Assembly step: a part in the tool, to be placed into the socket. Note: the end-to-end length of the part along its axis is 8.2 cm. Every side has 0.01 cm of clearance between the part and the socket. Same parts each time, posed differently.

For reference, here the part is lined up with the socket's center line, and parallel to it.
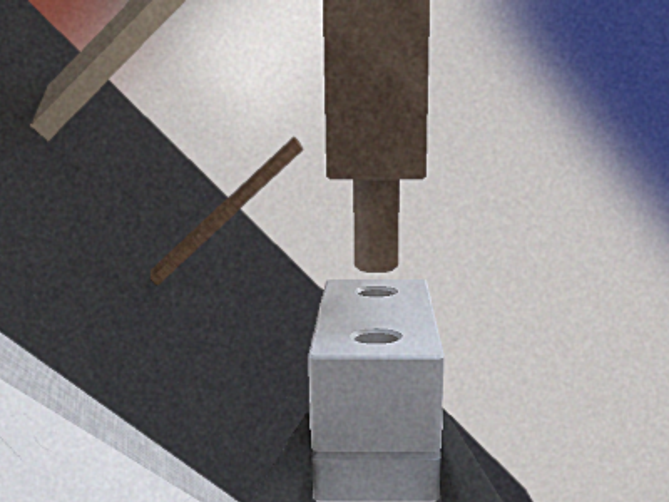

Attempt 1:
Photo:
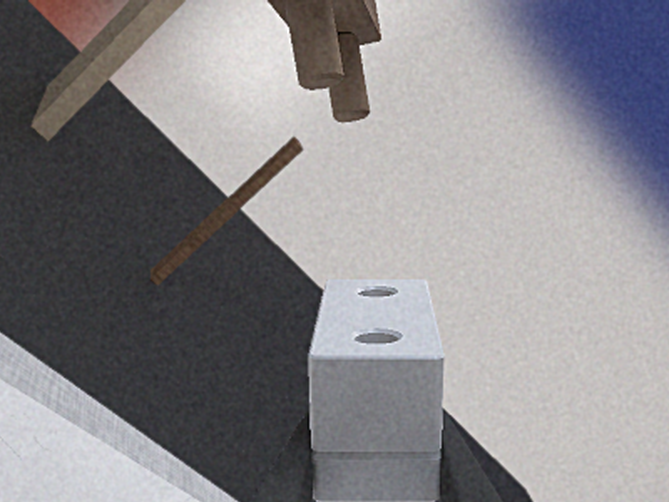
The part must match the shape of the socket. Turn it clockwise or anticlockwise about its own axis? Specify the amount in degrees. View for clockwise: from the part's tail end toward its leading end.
anticlockwise, 6°
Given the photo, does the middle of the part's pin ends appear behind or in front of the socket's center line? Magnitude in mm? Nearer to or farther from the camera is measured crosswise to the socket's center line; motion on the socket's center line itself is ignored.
behind, 5.5 mm
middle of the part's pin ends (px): (338, 103)

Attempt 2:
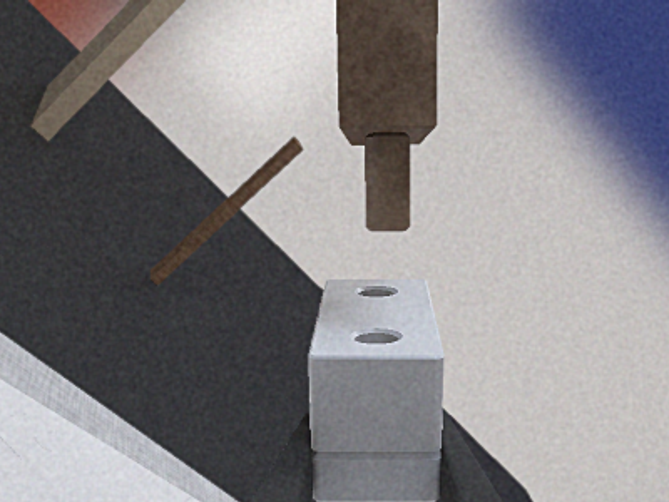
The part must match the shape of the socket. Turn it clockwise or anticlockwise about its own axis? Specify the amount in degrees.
0°
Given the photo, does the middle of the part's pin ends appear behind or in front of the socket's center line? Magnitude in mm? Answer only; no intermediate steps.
behind, 2.2 mm
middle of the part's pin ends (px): (387, 227)
